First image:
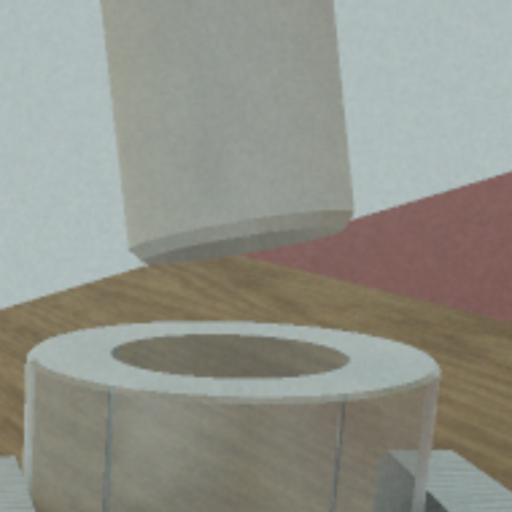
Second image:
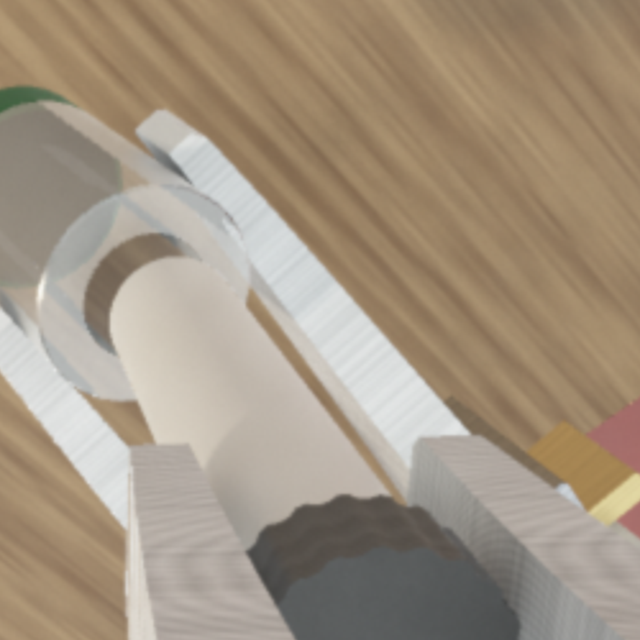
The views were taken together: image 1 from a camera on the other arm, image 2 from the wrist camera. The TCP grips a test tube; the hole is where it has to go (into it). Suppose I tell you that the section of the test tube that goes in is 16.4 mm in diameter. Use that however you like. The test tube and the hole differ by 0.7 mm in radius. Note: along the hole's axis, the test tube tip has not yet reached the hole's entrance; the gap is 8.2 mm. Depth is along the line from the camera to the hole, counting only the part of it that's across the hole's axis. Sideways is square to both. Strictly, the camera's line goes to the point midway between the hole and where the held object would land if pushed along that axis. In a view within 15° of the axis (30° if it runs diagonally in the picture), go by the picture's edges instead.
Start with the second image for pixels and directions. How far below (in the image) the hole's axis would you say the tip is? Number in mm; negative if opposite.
0
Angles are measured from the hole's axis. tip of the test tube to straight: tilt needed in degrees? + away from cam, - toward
-15°
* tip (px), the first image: (241, 245)
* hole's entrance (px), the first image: (228, 355)
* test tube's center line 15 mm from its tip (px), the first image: (219, 40)
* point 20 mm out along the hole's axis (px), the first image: (249, 80)
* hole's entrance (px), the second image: (145, 297)
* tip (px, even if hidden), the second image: (171, 317)
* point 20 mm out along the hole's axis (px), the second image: (206, 351)
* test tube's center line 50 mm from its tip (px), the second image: (244, 441)
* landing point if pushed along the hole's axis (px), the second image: (147, 296)
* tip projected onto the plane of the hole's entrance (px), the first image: (232, 355)
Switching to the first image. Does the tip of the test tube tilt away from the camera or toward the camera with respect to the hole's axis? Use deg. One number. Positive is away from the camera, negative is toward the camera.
-12
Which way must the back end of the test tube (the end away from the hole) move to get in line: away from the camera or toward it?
Toward it
